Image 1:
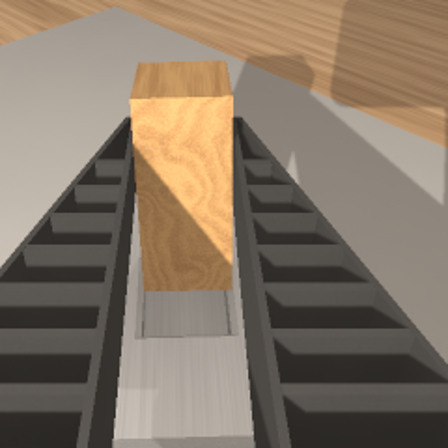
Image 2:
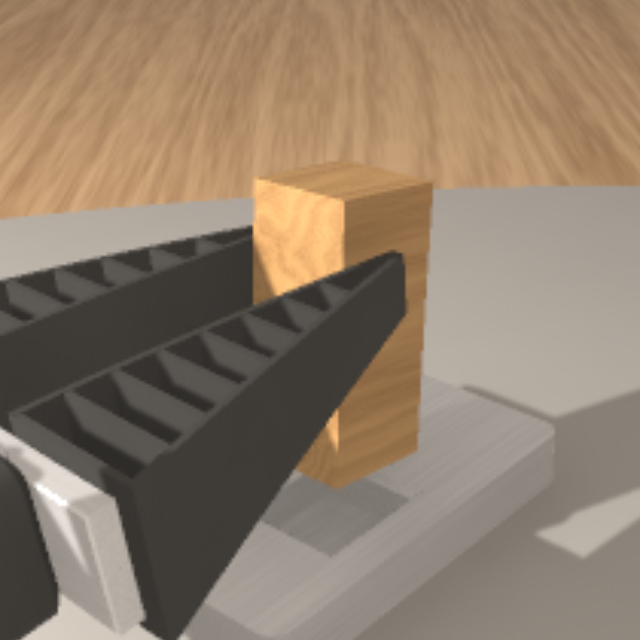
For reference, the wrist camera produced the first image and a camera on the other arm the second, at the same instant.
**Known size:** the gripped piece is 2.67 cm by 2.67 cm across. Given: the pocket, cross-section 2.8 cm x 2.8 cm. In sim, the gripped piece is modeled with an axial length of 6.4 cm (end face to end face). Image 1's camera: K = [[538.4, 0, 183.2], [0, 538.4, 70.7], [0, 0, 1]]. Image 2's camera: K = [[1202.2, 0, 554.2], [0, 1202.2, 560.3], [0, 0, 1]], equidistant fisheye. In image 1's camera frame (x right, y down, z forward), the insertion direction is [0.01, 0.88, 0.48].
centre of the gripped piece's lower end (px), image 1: (187, 260)
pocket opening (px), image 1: (185, 293)
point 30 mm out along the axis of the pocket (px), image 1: (184, 226)
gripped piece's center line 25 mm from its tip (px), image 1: (185, 195)
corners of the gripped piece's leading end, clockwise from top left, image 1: (149, 234), (225, 232), (232, 289), (143, 291)
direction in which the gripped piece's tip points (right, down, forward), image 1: [0.03, 0.93, 0.37]
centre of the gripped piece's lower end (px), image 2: (335, 451)
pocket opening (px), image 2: (327, 498)
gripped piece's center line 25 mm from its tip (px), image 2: (338, 350)
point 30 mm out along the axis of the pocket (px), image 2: (319, 388)
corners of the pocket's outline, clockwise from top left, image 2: (244, 505), (325, 453), (411, 492), (330, 549)
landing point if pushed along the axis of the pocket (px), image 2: (339, 494)
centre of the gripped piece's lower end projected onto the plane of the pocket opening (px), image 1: (187, 285)

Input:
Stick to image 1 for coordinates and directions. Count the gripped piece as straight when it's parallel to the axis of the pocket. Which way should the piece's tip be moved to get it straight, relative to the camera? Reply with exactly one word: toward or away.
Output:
away

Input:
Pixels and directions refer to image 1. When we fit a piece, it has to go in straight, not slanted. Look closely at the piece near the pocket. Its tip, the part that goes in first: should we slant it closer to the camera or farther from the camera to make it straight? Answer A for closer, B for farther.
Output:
B

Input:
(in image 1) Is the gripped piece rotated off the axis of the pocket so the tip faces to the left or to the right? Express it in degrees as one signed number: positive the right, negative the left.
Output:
1

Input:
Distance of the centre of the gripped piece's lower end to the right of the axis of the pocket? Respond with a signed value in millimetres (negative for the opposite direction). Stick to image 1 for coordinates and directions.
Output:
0.8

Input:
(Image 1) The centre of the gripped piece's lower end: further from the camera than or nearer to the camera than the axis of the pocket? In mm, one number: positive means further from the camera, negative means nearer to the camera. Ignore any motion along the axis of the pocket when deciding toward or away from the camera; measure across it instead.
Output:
3.0

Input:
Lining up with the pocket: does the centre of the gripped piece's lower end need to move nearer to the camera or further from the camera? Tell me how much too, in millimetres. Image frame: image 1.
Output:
3.0 mm nearer

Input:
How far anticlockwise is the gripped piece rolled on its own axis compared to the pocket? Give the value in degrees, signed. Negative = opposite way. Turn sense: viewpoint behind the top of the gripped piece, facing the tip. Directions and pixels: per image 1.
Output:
-1

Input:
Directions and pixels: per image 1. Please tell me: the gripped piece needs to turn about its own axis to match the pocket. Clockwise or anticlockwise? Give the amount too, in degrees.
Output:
1° anticlockwise

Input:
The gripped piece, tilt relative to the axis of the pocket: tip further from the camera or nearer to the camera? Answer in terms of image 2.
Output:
nearer
